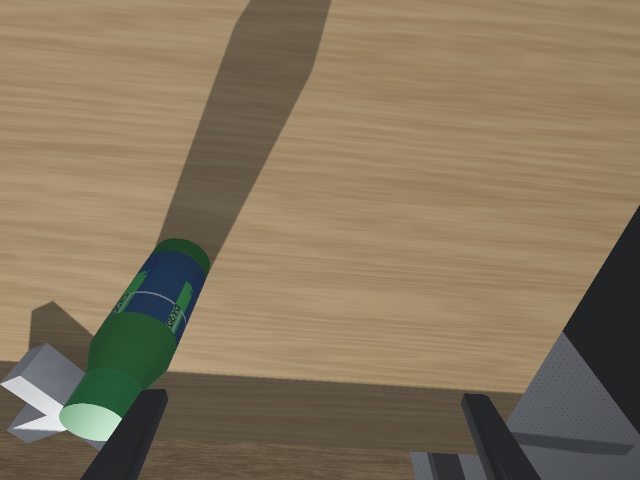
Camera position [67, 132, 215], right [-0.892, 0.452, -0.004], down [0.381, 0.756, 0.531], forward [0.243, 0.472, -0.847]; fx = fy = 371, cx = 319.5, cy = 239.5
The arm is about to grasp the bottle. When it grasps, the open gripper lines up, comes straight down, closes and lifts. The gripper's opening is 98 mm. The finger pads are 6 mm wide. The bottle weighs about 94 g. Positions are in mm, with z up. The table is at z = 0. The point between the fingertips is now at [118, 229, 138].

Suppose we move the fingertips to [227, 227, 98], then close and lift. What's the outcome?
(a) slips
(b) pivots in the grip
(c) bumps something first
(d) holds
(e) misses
d

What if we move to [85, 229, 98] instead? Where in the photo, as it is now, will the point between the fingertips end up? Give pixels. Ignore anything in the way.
[389, 284]

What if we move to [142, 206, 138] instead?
[216, 375]
